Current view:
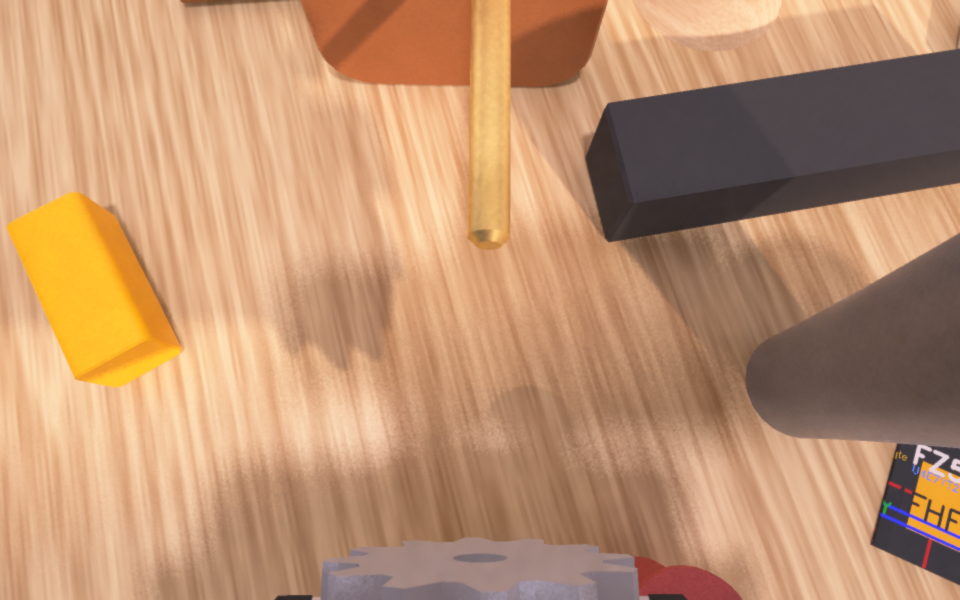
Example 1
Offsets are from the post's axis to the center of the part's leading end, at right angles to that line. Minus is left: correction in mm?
1 mm
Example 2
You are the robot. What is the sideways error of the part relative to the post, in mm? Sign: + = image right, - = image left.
-1 mm
